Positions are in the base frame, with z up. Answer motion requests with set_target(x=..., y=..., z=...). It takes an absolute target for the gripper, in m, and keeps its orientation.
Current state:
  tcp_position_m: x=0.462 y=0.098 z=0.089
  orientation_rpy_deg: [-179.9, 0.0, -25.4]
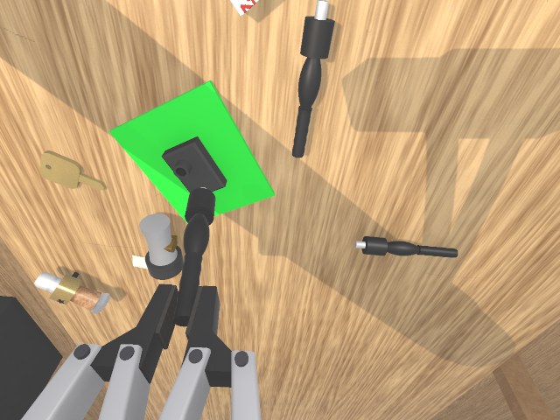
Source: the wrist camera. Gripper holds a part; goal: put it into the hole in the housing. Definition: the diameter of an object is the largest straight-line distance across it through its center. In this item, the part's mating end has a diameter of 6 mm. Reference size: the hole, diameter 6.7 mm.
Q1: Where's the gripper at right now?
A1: x=0.462 y=0.098 z=0.089
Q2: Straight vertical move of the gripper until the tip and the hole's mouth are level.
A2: set_target(x=0.462, y=0.098, z=0.068)
